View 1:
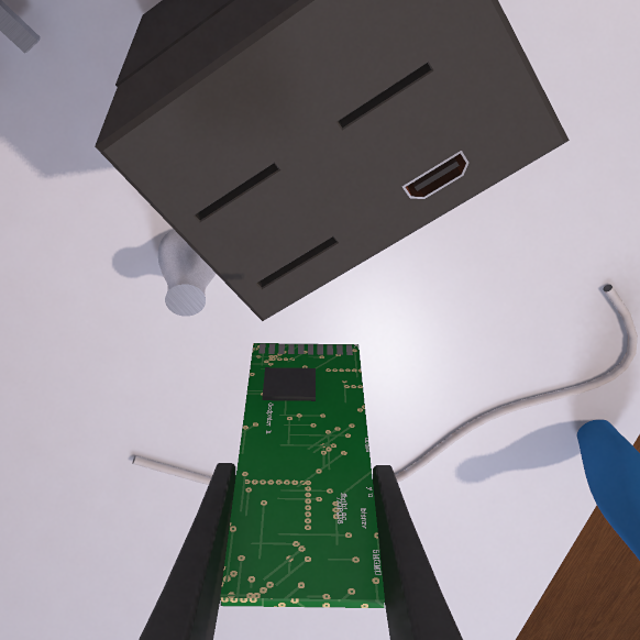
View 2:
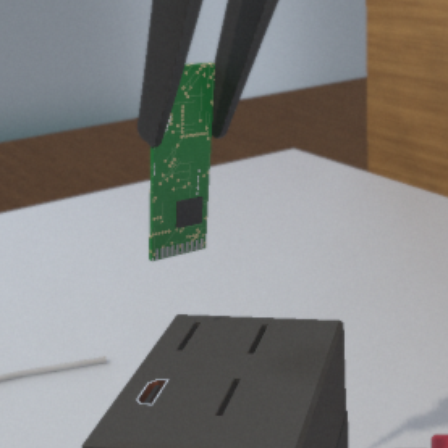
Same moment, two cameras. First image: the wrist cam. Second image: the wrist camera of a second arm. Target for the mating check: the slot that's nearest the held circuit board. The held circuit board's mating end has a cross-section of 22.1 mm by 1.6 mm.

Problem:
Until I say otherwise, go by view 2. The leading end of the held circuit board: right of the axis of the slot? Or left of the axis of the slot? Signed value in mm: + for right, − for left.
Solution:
0
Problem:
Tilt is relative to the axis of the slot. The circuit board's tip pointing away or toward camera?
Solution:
away
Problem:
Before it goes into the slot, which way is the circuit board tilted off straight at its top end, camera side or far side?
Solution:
Camera side
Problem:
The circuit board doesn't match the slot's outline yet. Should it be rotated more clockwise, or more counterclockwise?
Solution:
It should be rotated more counterclockwise.
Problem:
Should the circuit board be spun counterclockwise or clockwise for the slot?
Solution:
Counterclockwise
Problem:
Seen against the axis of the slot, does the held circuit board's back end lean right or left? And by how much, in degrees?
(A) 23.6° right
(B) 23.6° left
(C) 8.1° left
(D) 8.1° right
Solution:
D
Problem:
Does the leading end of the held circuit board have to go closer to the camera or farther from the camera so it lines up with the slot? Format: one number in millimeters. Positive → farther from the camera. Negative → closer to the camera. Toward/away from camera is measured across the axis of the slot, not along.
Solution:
-1
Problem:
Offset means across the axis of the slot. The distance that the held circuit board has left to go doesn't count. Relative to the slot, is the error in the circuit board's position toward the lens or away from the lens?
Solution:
Away from the lens
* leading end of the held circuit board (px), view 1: [306, 346]
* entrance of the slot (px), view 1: [296, 263]
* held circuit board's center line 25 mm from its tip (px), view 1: [304, 426]
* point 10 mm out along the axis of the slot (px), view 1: [299, 287]
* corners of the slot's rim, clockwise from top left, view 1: [257, 283], [332, 237], [337, 242], [261, 288]
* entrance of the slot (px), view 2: [189, 335]
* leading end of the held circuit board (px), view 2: [178, 254]
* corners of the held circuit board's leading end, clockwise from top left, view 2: [148, 260], [202, 247], [205, 248], [151, 261]
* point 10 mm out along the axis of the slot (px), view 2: [185, 308]
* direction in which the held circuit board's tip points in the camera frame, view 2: [-0.11, 0.86, 0.49]
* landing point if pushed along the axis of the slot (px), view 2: [187, 334]
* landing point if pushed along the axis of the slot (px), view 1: [296, 266]
